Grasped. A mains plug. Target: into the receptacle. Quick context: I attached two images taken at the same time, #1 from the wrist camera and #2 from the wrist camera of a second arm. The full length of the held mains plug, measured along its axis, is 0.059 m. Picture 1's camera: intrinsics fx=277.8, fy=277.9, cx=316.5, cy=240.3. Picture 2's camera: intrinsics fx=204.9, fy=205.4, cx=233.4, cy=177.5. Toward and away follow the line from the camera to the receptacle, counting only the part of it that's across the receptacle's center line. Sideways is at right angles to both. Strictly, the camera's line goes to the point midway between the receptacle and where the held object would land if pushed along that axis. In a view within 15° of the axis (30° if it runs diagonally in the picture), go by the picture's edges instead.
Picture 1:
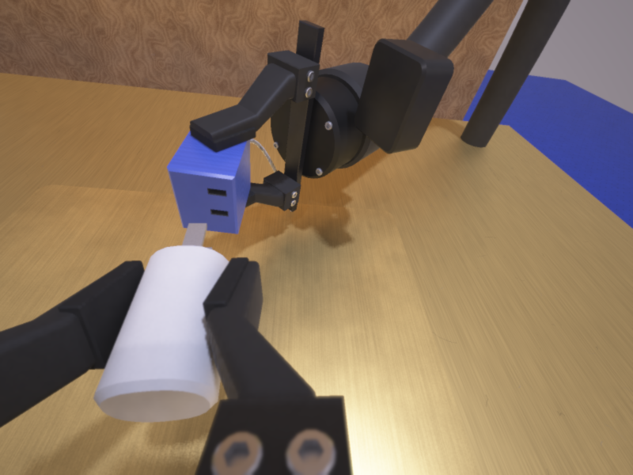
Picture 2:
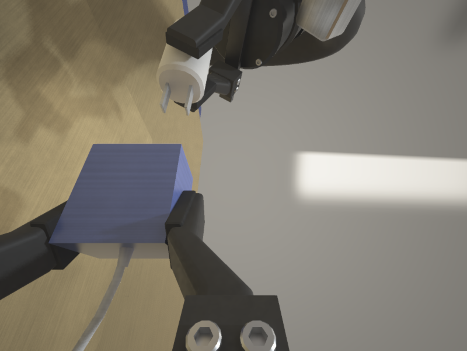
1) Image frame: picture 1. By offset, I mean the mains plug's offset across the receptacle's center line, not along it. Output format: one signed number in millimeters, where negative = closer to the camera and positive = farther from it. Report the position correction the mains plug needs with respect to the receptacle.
6.5

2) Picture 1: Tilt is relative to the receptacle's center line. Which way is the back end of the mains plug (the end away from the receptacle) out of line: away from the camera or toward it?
Toward it

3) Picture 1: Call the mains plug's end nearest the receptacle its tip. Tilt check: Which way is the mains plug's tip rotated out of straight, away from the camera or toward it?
The tip is rotated 7° away from the camera.

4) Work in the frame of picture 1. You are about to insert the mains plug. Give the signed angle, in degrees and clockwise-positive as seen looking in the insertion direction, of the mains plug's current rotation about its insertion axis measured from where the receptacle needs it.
-4°

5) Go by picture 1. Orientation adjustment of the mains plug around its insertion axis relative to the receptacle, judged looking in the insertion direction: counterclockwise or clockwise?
clockwise

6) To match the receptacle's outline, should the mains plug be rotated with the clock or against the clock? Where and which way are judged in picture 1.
with

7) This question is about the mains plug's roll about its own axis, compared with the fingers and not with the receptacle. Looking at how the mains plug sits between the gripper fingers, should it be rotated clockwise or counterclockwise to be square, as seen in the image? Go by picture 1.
Counterclockwise

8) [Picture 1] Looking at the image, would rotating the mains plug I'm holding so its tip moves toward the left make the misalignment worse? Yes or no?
Yes

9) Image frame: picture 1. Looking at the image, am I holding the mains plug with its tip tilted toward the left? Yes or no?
Yes

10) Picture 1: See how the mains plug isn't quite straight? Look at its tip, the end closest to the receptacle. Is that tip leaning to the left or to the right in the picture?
Left
